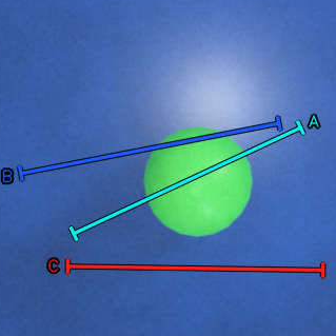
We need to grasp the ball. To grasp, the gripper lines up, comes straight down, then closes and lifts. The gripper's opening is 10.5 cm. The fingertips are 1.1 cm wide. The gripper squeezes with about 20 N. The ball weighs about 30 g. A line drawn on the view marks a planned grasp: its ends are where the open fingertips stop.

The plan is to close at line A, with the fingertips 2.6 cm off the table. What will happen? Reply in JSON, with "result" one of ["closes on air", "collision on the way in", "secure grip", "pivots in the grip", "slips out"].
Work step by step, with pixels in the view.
Open fingertips: [73, 233] and [300, 127]
Way in: clear.
The fingers overlap it by 1.9 cm from their tips.
Width at the pads: 4.3 cm
Once gripped, the pads press on it about 10° from head-on.
Weight: about 30 g
Center of mass: [198, 180], 0.2 cm horizontally from the middle of where it's gripped
The pads can hold that.
Answer: {"result": "secure grip"}
